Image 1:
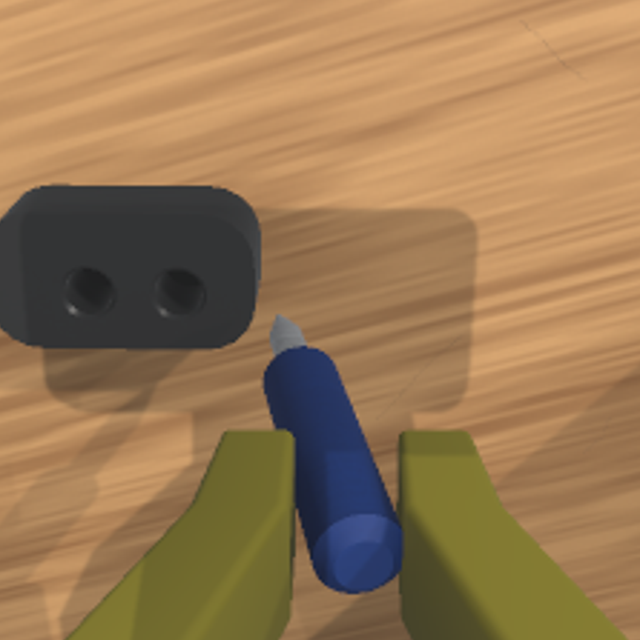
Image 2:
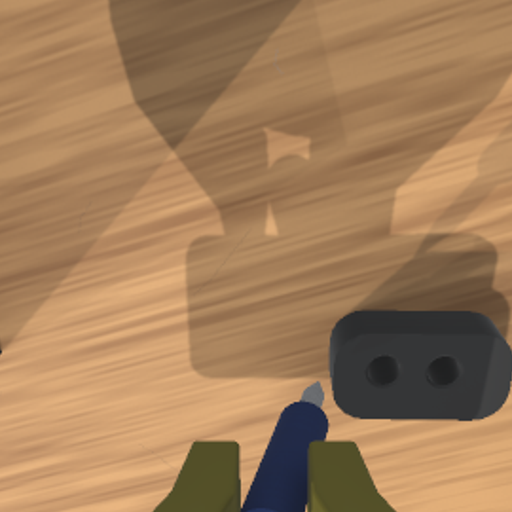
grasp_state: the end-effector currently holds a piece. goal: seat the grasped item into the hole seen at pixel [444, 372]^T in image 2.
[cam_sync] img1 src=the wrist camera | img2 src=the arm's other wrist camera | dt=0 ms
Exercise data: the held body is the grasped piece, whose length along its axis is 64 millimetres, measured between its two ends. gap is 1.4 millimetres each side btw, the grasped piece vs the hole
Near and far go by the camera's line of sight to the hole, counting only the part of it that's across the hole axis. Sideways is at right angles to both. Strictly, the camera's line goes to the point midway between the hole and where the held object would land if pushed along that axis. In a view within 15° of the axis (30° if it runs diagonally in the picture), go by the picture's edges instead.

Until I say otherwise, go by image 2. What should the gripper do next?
Tilt the piece's tail end 10 degrees right and 6 degrees away from the camera, pivoting on its tip. Shift the piece 28.9 mm right and 10.3 mm away from the camera. Then guide it straight in.
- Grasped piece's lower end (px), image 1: (278, 316)
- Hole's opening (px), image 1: (88, 293)
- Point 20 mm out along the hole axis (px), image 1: (60, 343)
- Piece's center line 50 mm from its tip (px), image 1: (339, 494)
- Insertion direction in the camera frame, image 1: [0.03, -0.44, 0.90]
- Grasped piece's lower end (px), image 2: (318, 382)
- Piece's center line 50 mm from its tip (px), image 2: (278, 497)
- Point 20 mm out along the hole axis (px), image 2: (462, 411)
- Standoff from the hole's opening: 7.6 mm
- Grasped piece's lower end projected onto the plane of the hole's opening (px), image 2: (316, 368)
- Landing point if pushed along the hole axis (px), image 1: (281, 298)
